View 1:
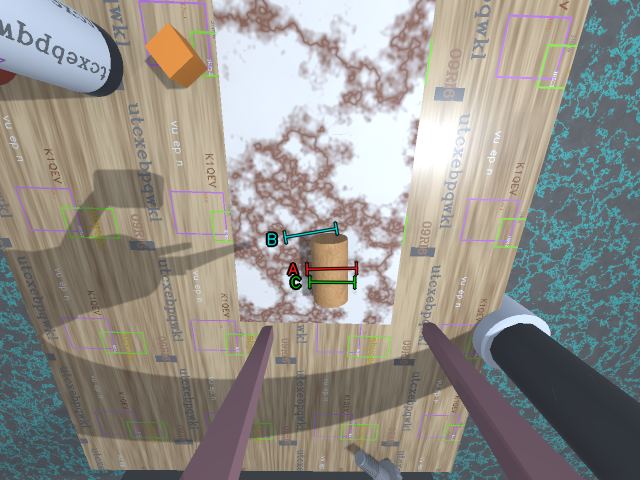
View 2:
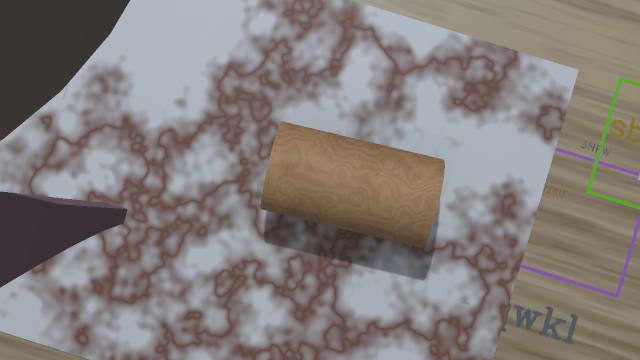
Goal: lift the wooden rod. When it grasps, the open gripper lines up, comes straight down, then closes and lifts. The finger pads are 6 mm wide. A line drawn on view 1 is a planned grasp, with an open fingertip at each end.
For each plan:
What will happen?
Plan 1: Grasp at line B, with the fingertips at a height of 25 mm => The fingers miss it, and close on air.
